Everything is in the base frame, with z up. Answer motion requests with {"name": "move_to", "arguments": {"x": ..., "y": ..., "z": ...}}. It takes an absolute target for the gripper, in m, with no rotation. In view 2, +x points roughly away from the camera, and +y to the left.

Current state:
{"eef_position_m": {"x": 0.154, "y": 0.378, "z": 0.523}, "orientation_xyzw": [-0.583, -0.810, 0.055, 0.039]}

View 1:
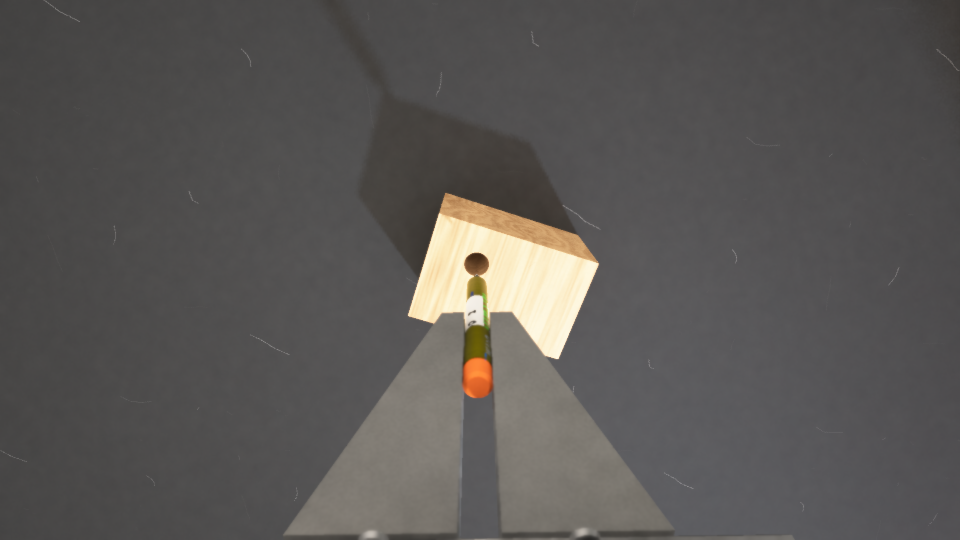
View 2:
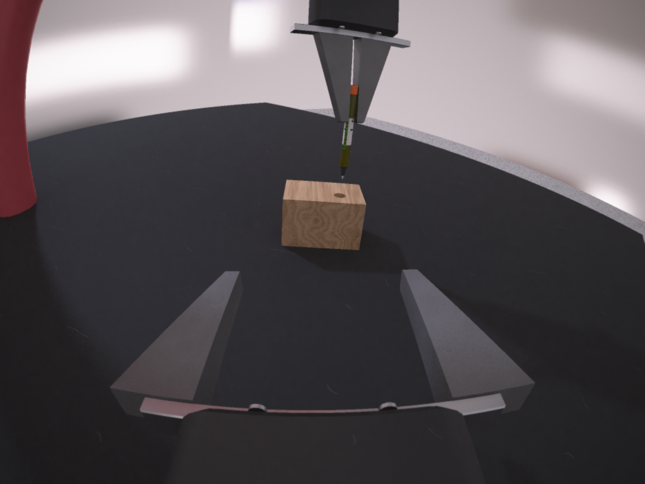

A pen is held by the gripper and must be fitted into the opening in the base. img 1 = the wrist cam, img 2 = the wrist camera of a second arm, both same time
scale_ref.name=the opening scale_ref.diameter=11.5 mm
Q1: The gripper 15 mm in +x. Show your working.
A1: Now at {"x": 0.154, "y": 0.378, "z": 0.523}
Move by {"x": 0.015, "y": 0.000, "z": 0.000}
x: 0.154 + 0.015 = 0.169
y: 0.378 + 0.000 = 0.378
z: 0.523 + 0.000 = 0.523
=> {"name": "move_to", "arguments": {"x": 0.169, "y": 0.378, "z": 0.523}}
